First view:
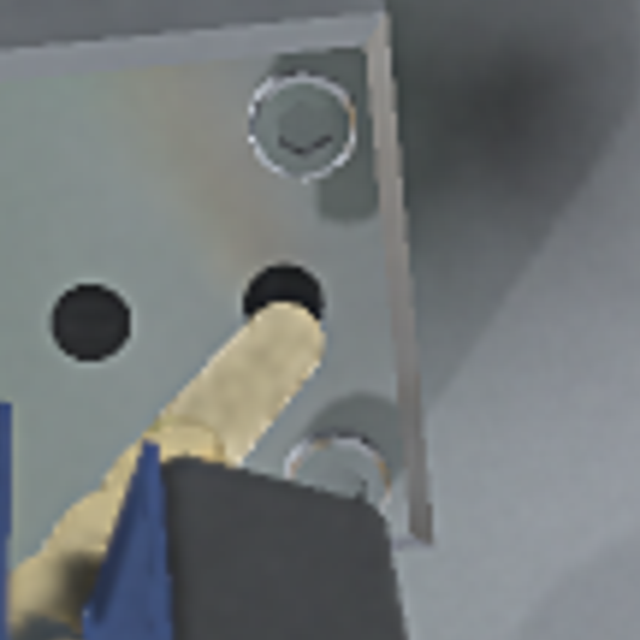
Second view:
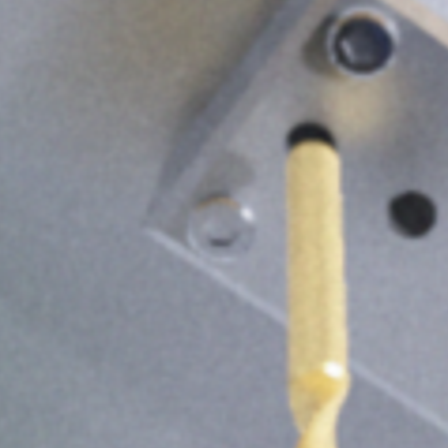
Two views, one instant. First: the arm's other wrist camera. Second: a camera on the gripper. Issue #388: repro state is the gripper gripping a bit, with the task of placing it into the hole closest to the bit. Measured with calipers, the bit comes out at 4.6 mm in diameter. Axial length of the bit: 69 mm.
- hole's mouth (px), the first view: (283, 303)
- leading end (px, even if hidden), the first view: (285, 341)
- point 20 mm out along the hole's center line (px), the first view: (301, 430)
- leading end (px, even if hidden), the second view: (312, 161)
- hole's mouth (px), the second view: (310, 146)
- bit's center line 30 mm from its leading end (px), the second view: (317, 379)
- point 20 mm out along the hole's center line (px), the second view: (298, 226)
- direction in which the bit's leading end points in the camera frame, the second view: [-0.04, -0.56, 0.83]
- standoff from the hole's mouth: 5 mm
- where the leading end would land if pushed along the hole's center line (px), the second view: (315, 143)
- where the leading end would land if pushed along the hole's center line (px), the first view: (281, 311)

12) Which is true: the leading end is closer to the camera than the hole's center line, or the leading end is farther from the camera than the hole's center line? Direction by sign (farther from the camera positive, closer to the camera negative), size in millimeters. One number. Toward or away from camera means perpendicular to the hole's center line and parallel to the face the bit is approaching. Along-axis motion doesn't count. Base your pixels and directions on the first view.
0

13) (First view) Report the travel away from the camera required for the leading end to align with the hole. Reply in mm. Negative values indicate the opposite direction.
0

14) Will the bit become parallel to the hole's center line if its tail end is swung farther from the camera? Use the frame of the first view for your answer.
yes

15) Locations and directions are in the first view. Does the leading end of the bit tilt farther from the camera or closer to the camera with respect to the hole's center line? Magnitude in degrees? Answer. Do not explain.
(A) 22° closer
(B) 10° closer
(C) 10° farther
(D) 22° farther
C

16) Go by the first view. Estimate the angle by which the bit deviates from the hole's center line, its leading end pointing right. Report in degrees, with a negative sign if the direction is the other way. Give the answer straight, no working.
11

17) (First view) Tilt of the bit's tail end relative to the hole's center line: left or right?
left

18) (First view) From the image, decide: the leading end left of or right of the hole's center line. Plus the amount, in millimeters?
0 mm

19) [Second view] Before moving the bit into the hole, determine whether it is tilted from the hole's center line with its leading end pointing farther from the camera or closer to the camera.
closer

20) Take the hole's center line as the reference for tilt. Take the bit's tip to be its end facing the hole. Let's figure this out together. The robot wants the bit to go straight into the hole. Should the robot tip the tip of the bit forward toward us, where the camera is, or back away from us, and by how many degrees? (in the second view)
Back away from us, 14 degrees.
